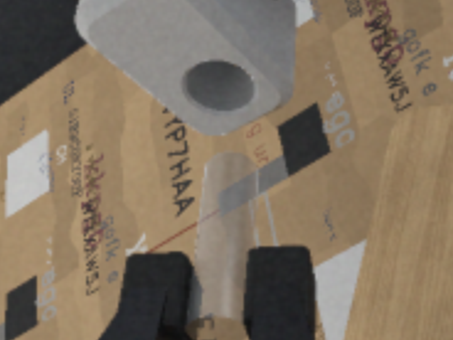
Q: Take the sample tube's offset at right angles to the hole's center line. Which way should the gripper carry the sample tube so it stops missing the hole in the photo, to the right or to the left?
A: It should carry it to the left.
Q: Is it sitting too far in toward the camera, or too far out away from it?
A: Too far out away from it
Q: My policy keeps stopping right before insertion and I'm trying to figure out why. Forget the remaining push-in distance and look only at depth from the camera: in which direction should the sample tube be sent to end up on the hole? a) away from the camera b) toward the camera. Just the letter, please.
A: b
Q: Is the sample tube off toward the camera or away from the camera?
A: away from the camera
